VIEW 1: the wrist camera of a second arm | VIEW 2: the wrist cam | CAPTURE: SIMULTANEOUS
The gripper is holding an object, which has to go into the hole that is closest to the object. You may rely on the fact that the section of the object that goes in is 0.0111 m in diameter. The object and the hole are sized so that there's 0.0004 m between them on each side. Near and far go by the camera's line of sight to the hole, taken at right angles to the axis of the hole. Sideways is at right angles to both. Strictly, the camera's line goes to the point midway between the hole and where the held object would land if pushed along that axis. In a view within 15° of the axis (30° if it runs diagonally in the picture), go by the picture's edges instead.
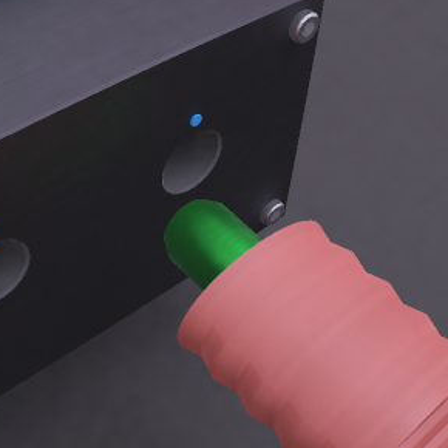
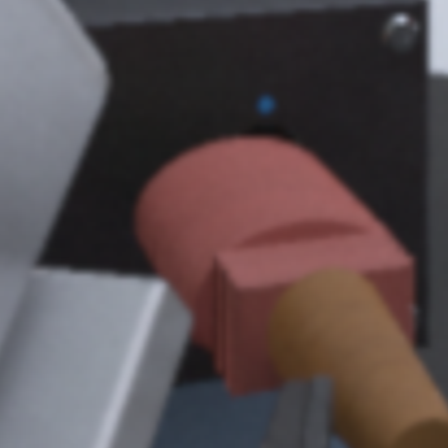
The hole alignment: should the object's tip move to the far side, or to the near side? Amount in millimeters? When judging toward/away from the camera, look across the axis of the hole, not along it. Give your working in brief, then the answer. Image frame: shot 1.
Shot 1: tip at (186, 222), hole at (192, 161)
Shot 2: tip at (213, 177), hole at (265, 164)
Let g be the gap along the axis, d the offset away from shot 1's camera, and s the offset downward in shot 1
s ≈ 7.6 mm
In shot 1 it looks 5.2 mm out along the axis: 0.85 g + 0.53 d - 0.02 s = 5.2
In shot 2 it looks -3.8 mm out along the axis: 0.38 g + 0.92 d - 0.11 s = -3.8
Solving: g = 11.2 mm, d = -7.8 mm
Answer: far side, 7.8 mm
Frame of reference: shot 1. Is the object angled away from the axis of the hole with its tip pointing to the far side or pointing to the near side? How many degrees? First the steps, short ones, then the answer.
If it were straight, the object would be seen about 61° from end-on
It's seen about 61° from end-on
Its rear end leans 61 - 61 = 0°
Answer: 0°
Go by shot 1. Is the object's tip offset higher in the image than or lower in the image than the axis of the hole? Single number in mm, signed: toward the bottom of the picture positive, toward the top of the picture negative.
7.6
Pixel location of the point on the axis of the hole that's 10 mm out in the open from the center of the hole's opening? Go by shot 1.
(233, 197)
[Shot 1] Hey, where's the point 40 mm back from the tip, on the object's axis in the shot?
(388, 408)
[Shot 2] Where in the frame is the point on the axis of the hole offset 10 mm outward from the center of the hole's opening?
(282, 183)
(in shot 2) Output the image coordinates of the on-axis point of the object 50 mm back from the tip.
(313, 311)
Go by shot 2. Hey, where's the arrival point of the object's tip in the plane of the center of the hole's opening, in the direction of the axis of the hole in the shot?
(197, 155)
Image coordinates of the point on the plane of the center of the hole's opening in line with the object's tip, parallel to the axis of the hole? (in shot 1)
(140, 179)
